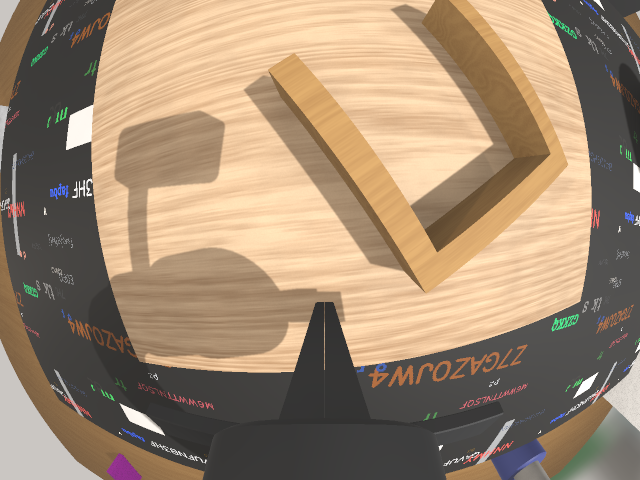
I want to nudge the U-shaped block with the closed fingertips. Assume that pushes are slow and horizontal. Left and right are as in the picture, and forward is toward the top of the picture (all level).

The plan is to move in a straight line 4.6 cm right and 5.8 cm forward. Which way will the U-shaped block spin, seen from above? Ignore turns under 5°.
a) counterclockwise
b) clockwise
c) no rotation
c

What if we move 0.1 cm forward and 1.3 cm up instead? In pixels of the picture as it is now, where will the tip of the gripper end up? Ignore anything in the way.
(324, 313)
